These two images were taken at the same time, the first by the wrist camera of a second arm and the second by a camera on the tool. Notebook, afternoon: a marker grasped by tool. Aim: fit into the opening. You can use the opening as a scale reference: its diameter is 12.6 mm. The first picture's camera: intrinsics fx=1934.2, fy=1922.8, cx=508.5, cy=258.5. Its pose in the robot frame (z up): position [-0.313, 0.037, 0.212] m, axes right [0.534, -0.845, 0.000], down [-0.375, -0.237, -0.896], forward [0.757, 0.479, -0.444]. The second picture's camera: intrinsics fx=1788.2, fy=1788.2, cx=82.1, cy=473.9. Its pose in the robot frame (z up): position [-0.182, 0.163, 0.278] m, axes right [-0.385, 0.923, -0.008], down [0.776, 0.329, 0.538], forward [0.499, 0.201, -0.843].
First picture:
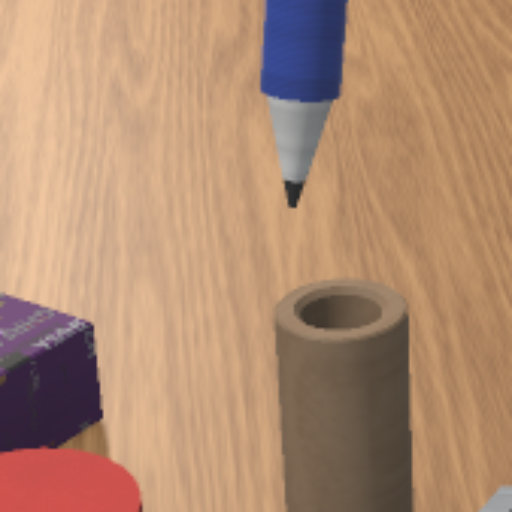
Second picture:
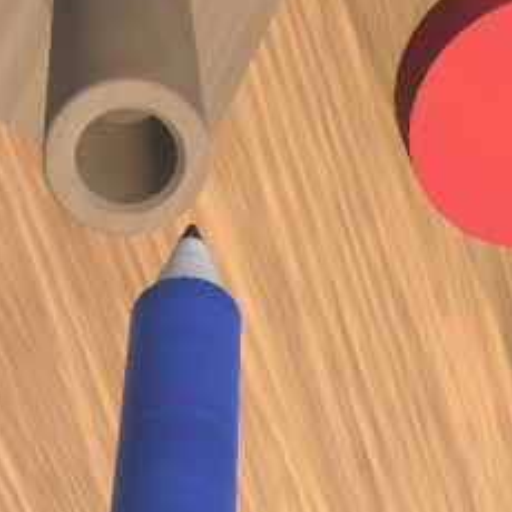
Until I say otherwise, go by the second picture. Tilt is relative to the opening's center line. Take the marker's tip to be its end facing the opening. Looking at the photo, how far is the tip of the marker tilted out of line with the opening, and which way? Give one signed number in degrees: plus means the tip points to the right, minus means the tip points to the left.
5°

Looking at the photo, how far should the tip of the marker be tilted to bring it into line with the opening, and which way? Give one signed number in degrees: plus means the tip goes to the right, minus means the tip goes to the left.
-5°

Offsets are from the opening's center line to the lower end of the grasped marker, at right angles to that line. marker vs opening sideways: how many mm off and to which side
7 mm, right

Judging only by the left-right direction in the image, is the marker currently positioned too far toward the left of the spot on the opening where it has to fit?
No

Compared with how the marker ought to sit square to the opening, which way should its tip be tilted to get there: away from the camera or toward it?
Away from the camera

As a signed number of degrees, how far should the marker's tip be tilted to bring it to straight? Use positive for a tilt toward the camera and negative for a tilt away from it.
-9°

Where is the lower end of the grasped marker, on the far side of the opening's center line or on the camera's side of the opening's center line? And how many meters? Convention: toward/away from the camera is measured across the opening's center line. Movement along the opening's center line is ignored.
0.002 m to the far side

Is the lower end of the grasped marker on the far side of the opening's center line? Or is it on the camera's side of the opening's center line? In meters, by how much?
0.002 m to the far side
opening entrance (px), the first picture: [341, 307]
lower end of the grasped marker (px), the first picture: [292, 206]
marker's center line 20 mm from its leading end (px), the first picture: [301, 78]
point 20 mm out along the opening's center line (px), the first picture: [335, 189]
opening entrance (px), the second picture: [126, 160]
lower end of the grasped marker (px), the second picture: [191, 228]
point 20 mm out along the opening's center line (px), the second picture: [128, 229]
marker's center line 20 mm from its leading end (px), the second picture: [184, 333]
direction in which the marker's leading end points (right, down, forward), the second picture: [0.08, -0.66, 0.74]
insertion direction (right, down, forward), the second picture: [0.01, -0.54, 0.84]
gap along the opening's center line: 0.016 m
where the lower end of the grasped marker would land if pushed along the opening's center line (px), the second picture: [186, 173]
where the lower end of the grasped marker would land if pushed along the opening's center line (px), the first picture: [297, 298]
